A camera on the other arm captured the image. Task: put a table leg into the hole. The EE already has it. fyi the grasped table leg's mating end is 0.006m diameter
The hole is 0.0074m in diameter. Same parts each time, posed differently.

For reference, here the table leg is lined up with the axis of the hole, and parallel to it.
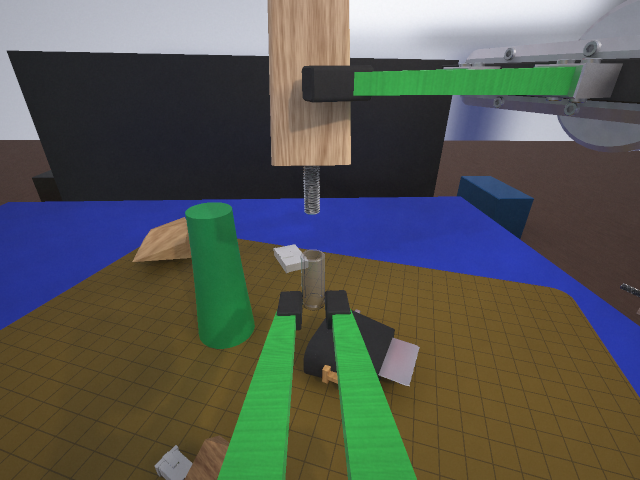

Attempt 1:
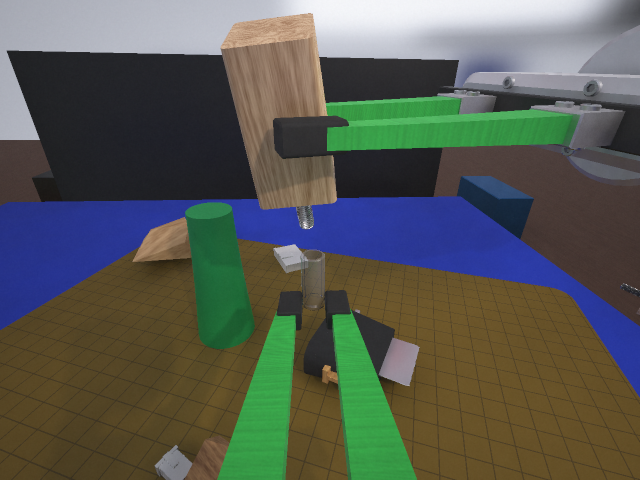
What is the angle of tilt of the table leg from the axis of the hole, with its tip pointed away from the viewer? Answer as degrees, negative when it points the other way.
20
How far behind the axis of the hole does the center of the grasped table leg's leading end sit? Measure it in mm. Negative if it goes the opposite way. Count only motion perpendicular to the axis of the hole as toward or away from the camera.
3.3

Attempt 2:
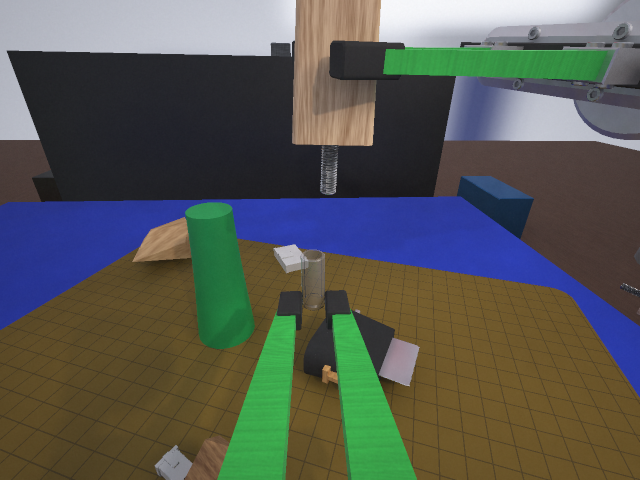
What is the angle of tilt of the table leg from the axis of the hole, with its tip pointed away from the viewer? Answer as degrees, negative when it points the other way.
4
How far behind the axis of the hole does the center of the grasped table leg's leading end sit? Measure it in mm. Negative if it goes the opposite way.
2.8

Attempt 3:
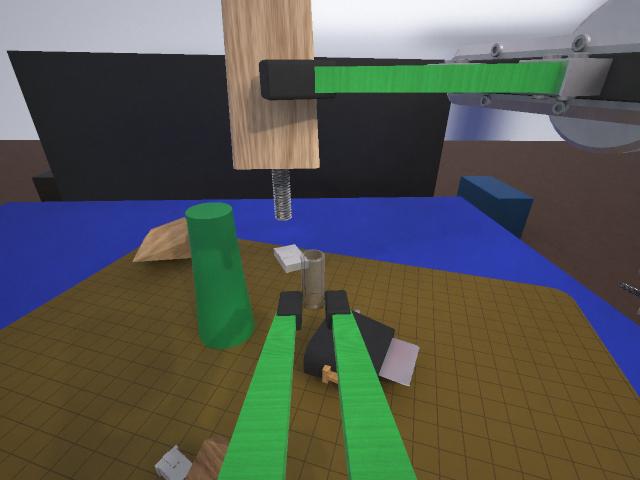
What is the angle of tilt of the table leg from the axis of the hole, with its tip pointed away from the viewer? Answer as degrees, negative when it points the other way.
0
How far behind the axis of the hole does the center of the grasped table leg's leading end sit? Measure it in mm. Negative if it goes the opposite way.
-7.2

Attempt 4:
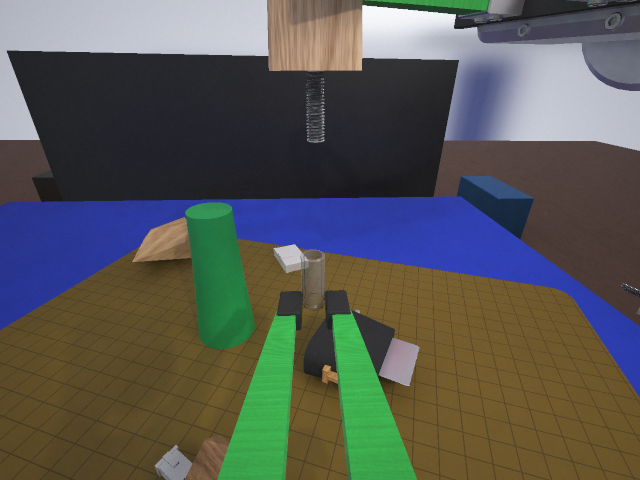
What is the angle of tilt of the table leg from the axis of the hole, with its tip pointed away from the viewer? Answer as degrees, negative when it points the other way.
1
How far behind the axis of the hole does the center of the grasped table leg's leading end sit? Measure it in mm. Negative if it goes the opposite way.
-2.9

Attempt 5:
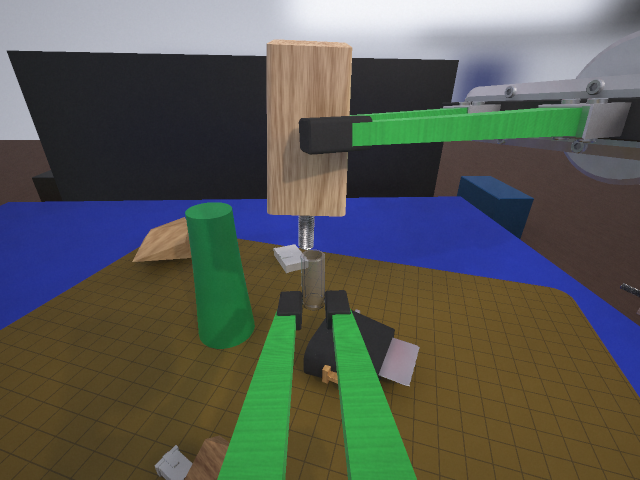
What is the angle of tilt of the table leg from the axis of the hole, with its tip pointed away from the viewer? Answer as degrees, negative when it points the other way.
7
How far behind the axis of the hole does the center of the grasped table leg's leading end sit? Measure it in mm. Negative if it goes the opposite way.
-3.0

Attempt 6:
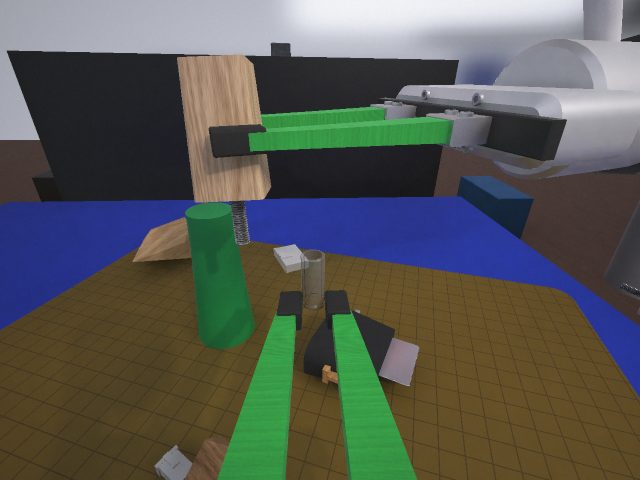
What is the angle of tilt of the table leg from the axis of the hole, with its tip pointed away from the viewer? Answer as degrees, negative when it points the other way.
-7
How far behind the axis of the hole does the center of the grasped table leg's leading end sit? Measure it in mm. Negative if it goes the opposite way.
10.6

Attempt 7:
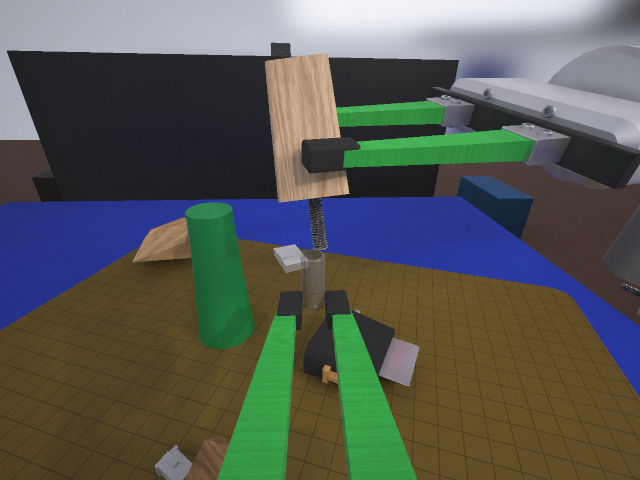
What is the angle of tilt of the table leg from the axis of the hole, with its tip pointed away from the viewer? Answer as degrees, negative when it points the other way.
-17
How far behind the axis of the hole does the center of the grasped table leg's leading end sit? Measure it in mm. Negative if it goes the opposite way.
-0.6
